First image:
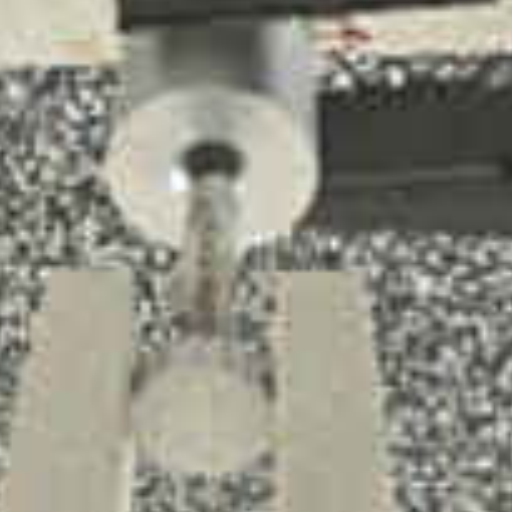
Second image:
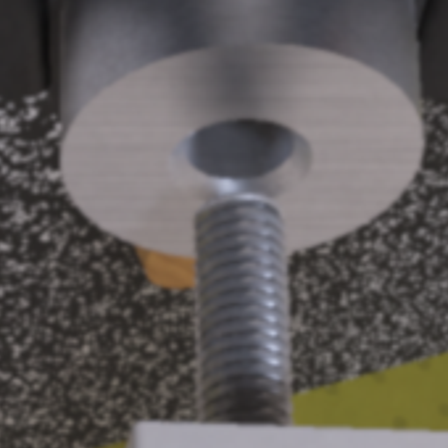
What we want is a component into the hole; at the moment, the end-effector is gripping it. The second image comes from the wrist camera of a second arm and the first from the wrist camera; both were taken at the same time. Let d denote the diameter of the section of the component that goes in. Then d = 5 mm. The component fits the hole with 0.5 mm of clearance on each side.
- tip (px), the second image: (239, 216)
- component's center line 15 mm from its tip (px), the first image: (207, 309)
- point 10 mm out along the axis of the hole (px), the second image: (245, 329)
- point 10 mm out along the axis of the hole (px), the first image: (207, 244)
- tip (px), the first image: (213, 194)
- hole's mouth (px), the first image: (210, 172)
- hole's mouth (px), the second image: (240, 163)
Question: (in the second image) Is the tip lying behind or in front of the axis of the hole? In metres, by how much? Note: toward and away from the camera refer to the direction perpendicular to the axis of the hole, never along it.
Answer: 0.000 m
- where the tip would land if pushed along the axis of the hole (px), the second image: (237, 159)
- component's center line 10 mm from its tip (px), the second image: (243, 386)
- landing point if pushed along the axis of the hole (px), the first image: (214, 170)
